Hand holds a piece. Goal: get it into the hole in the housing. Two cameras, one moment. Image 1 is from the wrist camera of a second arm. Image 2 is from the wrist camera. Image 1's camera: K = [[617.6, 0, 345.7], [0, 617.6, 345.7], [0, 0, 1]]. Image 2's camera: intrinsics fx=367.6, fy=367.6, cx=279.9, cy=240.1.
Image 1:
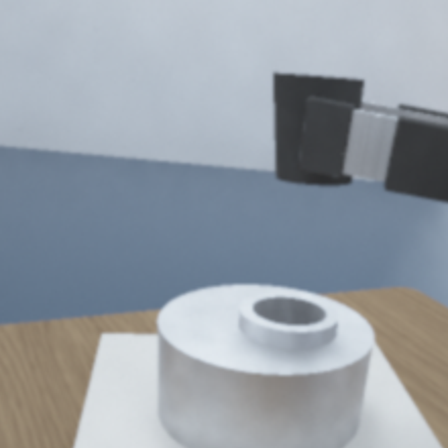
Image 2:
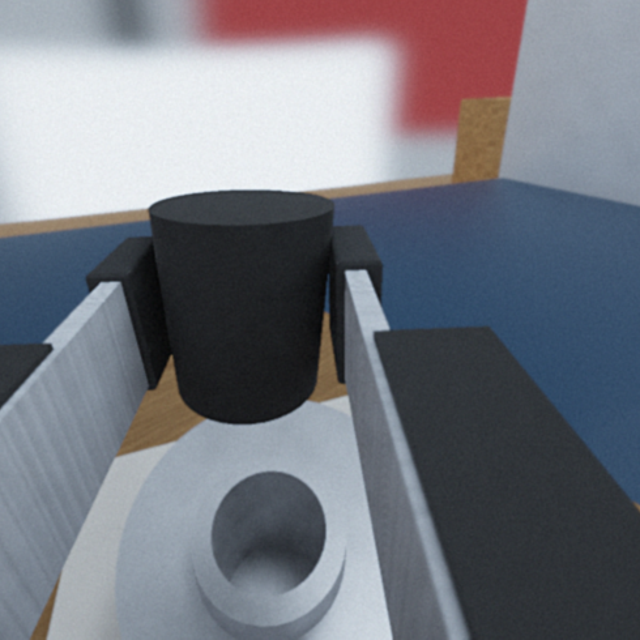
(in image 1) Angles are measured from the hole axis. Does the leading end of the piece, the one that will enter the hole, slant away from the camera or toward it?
toward
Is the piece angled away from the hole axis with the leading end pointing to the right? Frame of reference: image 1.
Yes
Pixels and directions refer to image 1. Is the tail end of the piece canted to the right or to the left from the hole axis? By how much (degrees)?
4° left
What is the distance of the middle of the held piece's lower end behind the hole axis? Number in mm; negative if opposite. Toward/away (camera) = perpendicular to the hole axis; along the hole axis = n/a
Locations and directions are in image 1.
-2
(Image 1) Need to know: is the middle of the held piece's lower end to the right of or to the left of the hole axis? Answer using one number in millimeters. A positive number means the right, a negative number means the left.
4
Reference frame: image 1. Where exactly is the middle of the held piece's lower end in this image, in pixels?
(313, 179)
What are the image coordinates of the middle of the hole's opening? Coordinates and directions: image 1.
(289, 310)
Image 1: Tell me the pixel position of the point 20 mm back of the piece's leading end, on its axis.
(316, 128)
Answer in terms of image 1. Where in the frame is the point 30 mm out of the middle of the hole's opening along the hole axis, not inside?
(296, 247)
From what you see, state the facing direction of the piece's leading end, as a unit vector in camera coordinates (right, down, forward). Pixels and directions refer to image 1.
[-0.07, 0.92, 0.38]
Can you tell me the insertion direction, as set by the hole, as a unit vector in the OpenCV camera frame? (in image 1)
[-0.13, 0.90, 0.42]
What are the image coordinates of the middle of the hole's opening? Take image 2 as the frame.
(268, 524)
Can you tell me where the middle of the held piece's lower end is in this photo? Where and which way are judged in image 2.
(248, 372)
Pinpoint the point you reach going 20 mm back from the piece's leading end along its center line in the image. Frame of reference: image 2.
(246, 292)
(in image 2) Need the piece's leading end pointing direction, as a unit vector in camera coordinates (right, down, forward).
[0.00, 0.96, 0.29]
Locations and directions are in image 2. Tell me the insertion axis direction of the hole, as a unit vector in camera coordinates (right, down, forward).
[0.04, 0.94, 0.35]
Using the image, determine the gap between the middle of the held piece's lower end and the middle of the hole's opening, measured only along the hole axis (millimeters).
60
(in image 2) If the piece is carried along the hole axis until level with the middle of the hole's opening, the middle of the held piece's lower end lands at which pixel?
(263, 541)
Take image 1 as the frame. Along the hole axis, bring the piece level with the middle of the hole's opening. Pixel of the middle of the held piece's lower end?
(299, 313)
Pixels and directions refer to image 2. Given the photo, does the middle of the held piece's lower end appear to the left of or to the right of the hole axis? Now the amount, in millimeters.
2 mm left
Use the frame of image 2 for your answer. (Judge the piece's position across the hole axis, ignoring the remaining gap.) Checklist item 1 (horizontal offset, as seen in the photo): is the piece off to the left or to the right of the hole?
Left
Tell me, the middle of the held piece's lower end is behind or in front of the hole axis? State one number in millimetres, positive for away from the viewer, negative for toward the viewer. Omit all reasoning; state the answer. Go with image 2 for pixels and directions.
-4
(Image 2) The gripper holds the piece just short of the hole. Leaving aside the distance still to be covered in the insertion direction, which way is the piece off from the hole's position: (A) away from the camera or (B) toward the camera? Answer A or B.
B
